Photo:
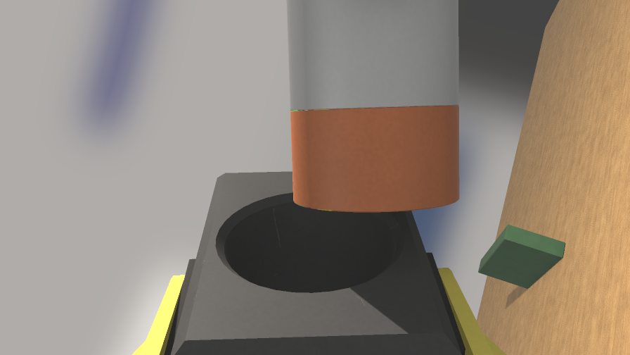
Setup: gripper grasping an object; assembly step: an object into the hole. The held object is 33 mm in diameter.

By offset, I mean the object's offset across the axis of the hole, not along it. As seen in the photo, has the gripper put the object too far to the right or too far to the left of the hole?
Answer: It has put it too far to the right.
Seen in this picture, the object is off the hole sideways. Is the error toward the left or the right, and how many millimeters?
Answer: Toward the right, 13 mm
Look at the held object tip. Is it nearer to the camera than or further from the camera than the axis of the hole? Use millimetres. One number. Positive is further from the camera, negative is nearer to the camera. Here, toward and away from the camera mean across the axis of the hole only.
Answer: 5
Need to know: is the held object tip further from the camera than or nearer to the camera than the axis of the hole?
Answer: Further
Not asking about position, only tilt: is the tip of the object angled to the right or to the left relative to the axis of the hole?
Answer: Right
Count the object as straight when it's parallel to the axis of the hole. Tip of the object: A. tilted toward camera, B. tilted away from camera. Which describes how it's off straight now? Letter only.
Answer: A
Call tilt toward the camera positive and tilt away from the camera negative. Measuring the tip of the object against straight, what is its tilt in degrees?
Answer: +20°
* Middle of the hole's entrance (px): [310, 235]
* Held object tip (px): [375, 199]
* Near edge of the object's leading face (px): [379, 213]
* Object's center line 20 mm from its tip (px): [373, 99]
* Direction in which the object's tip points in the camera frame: [0.03, 0.99, 0.11]
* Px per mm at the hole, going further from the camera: 2.7
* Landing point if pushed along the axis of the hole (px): [374, 223]
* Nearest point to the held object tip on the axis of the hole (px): [309, 210]
